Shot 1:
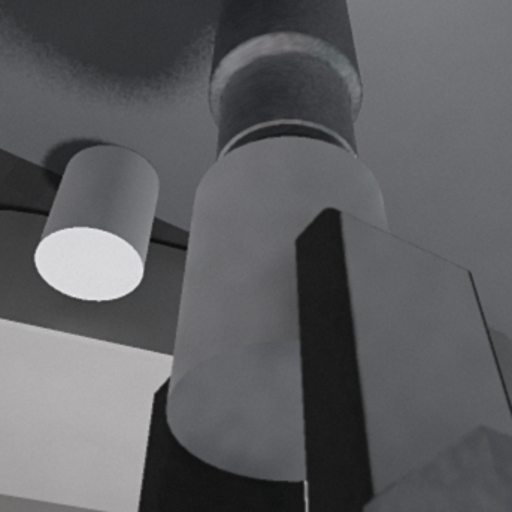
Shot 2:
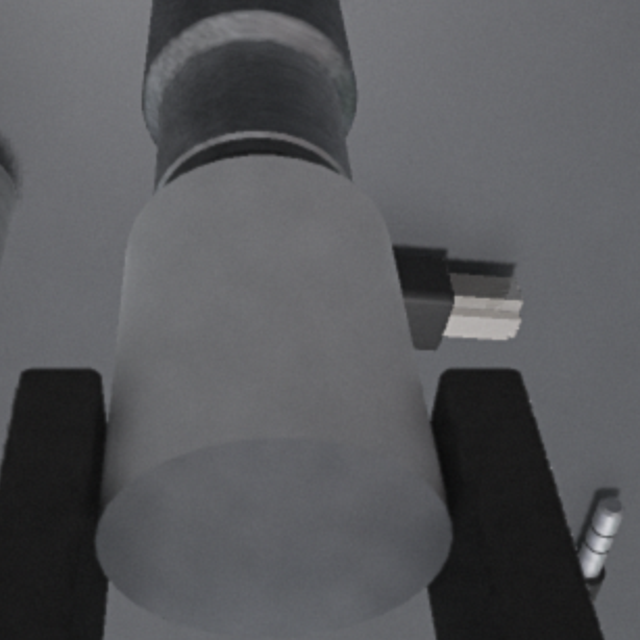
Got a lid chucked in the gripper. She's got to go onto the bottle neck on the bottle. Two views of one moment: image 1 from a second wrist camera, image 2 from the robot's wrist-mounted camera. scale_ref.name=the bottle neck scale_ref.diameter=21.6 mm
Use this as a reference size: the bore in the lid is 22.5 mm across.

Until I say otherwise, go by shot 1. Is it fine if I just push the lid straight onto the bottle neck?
Yes. It's lined up and straight, so push it straight on.
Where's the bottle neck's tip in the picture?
(287, 180)
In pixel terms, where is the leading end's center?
(288, 210)
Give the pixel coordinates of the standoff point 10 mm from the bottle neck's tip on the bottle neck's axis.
(288, 228)
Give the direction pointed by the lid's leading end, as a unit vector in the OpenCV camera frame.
[0.01, -0.61, 0.79]
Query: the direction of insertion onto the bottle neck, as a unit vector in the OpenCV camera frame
[0.01, -0.61, 0.79]
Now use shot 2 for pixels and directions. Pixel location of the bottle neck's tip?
(254, 216)
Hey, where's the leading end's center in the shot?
(258, 259)
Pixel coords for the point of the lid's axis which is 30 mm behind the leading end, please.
(272, 528)
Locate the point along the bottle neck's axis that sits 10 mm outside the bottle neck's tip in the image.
(257, 283)
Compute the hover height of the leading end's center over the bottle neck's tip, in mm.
7 mm
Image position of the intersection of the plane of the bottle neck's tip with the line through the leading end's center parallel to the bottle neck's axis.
(256, 216)
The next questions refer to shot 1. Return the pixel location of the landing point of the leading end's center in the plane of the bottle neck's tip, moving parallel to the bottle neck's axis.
(287, 179)
